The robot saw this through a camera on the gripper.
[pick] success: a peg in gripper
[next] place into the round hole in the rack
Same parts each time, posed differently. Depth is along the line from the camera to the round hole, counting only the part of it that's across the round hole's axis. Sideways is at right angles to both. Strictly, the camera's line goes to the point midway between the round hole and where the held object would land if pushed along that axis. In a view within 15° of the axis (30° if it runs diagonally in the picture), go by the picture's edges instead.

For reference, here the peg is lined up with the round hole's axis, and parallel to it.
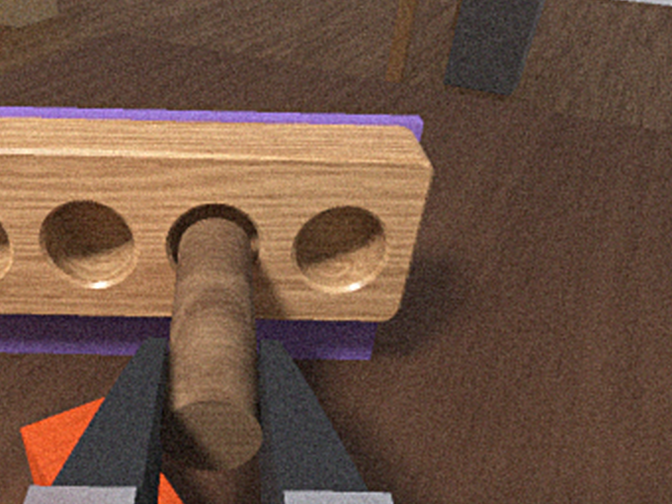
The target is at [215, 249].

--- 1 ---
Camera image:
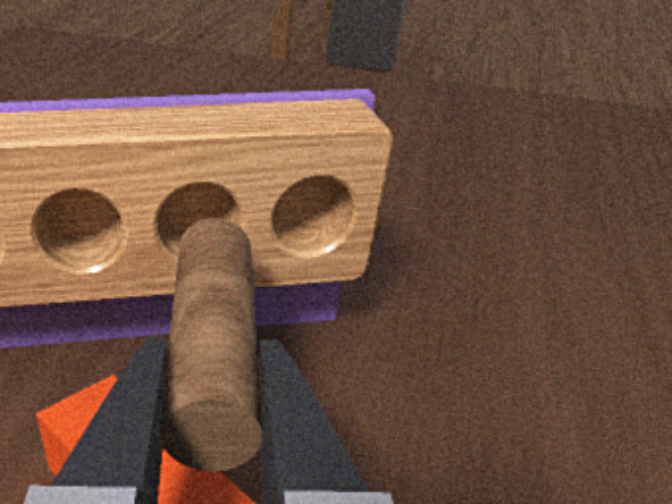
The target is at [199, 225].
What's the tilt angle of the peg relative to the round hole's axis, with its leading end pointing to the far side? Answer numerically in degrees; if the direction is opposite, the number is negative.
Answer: 3
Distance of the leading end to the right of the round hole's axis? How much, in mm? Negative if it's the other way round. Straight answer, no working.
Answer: 2
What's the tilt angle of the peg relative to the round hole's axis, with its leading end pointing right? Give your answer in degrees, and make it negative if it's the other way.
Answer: 9
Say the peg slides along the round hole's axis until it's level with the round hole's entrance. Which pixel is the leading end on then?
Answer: [206, 221]

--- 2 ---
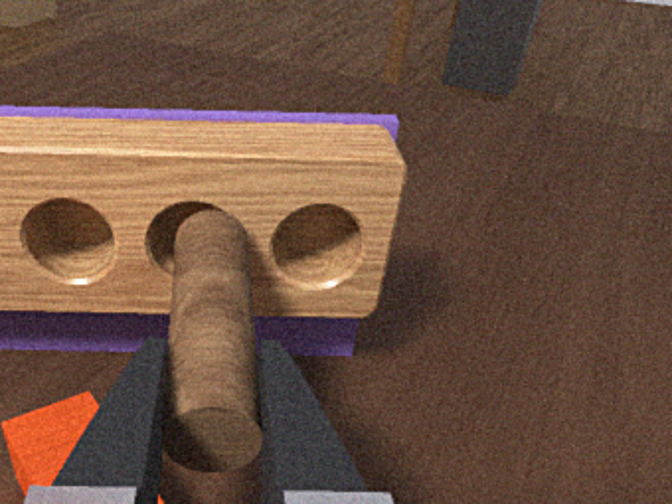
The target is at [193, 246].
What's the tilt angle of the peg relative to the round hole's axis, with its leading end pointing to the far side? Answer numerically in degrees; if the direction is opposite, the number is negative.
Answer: -3
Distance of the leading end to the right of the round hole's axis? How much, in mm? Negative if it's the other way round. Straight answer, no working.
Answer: 6
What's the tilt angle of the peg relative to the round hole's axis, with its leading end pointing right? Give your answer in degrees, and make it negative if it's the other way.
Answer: -1
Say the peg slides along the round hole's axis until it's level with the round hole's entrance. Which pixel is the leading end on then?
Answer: [212, 235]

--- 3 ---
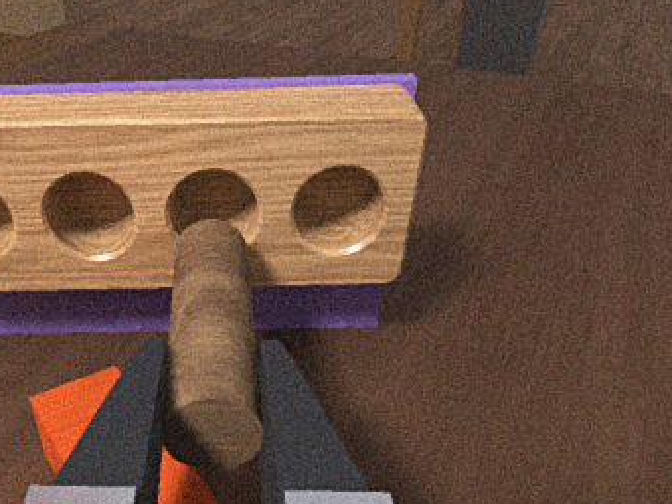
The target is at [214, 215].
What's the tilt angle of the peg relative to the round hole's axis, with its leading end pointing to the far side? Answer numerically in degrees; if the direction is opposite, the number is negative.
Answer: 1
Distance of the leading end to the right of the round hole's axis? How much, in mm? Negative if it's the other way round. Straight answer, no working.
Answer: -1
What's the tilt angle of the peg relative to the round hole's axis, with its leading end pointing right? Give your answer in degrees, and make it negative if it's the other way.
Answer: -1
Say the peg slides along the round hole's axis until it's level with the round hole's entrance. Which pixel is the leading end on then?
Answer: [211, 236]

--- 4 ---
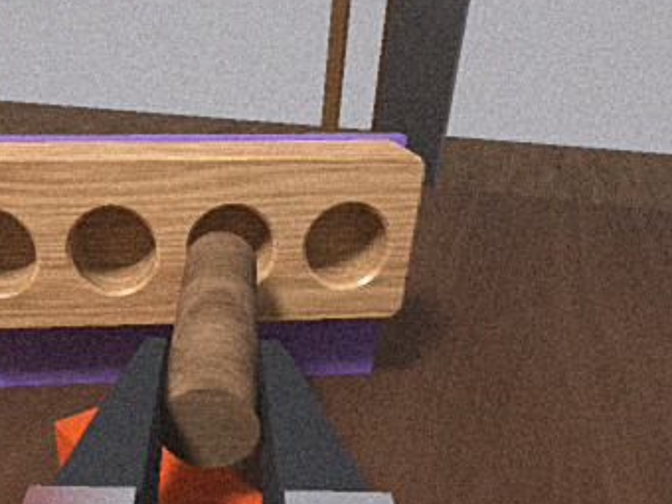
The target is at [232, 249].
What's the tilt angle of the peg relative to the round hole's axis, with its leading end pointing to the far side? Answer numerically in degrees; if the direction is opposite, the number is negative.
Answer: -4
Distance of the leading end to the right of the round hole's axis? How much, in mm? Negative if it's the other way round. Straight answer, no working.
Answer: -5
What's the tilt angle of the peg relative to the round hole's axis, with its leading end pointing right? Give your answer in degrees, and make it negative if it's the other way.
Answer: 9
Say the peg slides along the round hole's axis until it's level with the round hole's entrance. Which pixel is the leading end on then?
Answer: [217, 250]

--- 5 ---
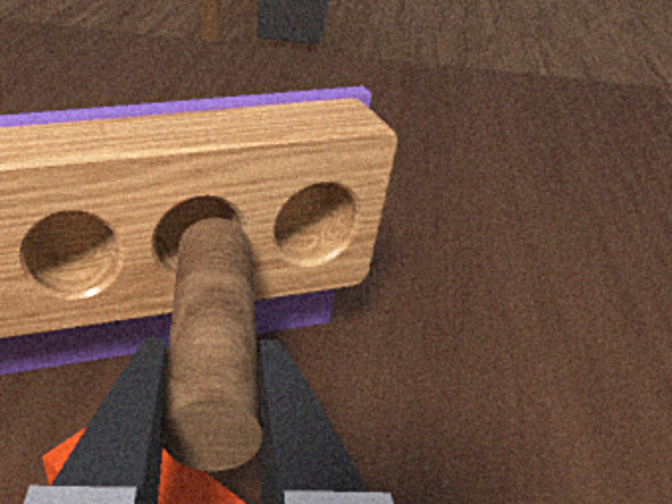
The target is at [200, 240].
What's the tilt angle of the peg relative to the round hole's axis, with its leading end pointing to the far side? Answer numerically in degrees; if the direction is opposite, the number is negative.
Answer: 8
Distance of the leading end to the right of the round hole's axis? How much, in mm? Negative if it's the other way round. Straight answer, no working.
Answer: 3
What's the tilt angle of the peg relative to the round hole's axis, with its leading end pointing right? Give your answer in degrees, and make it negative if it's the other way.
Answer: 14
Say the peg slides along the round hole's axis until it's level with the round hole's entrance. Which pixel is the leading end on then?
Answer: [211, 244]

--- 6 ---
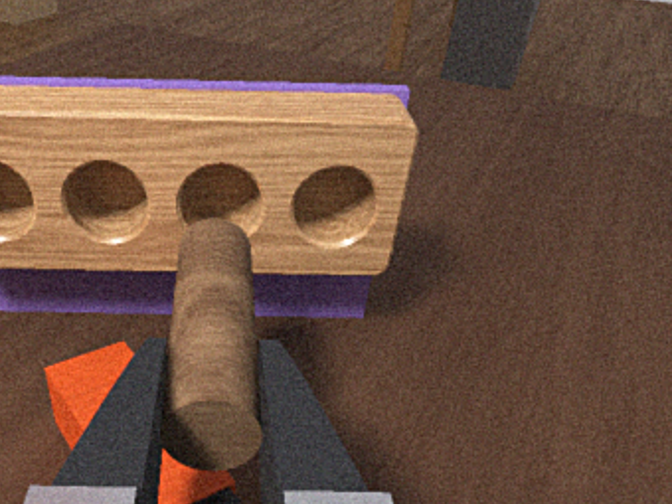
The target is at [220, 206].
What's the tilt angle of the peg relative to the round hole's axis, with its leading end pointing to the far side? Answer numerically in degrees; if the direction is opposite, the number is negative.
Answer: 0
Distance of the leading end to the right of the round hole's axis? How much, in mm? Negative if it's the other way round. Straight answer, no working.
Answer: -2
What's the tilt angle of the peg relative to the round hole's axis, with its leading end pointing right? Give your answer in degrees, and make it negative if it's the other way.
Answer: 0
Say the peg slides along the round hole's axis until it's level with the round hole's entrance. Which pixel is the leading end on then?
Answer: [215, 207]

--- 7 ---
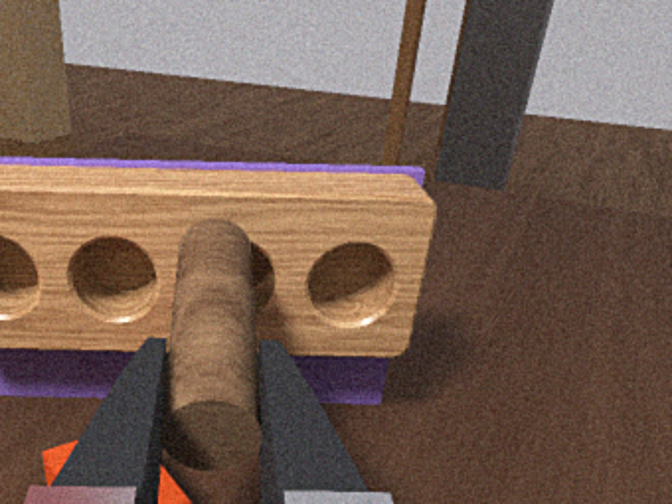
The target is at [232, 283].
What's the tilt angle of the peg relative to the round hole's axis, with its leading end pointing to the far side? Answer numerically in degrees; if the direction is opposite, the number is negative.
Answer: -9
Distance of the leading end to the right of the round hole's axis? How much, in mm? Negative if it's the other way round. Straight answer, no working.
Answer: -6
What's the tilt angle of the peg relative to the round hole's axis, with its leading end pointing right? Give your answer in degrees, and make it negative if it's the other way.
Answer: 0
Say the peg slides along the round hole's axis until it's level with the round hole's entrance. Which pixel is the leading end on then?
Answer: [215, 244]
